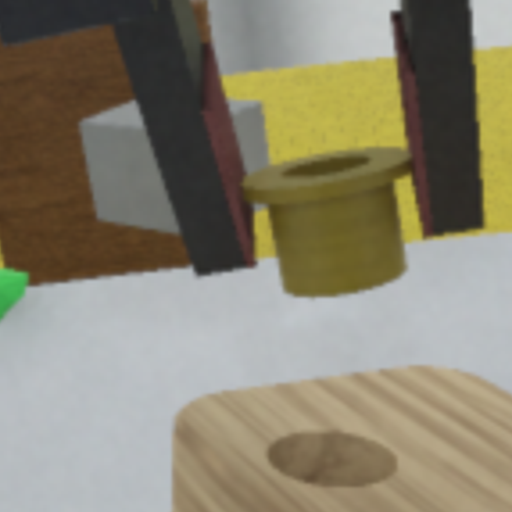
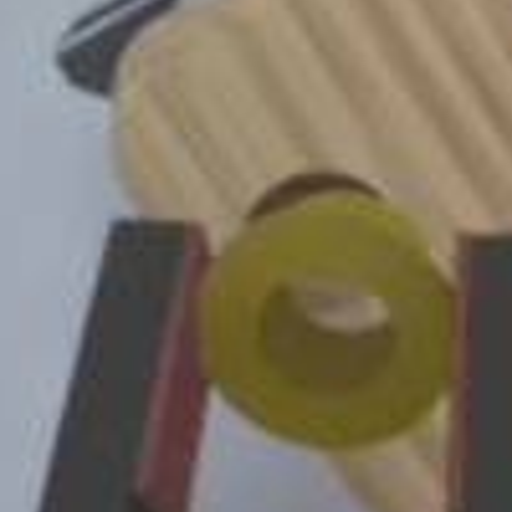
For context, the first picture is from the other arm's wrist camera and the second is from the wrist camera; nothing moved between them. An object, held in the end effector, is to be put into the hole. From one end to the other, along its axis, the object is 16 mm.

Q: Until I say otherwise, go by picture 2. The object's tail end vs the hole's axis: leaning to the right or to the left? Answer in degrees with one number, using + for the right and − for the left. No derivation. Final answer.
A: -14

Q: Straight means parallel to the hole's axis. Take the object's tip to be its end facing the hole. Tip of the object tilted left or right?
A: Right

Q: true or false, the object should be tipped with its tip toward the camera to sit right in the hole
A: true

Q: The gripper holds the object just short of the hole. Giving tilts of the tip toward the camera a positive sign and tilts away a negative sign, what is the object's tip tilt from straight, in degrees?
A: -5°

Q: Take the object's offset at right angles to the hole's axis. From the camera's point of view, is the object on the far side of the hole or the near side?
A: The near side

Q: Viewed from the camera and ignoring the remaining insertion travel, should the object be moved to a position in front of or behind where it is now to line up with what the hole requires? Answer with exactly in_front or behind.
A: behind
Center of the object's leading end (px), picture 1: [345, 277]
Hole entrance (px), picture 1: [332, 457]
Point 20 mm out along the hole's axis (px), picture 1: [344, 326]
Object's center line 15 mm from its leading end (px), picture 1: [327, 174]
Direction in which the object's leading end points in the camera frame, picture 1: [0.14, 0.93, 0.34]
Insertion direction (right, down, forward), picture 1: [-0.11, 0.94, 0.33]
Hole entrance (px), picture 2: [320, 244]
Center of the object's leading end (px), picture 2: [345, 273]
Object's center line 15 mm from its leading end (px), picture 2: [325, 331]
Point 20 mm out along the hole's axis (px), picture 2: [343, 308]
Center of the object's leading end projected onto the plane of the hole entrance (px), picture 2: [316, 197]
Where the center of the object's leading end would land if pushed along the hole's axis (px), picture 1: [330, 440]
